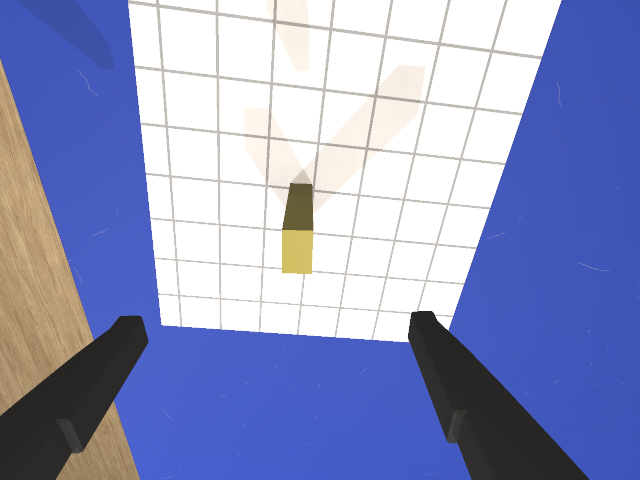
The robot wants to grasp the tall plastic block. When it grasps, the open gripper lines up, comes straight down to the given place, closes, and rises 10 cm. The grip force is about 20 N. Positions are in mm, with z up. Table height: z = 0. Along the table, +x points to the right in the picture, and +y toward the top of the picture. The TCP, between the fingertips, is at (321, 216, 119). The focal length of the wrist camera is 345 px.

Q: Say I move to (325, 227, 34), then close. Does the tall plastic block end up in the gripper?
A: Yes

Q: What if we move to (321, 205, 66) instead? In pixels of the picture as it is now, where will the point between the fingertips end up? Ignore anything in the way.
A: (289, 268)

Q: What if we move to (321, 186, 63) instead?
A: (291, 299)

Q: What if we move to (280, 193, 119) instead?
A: (160, 383)

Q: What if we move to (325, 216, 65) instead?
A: (299, 247)
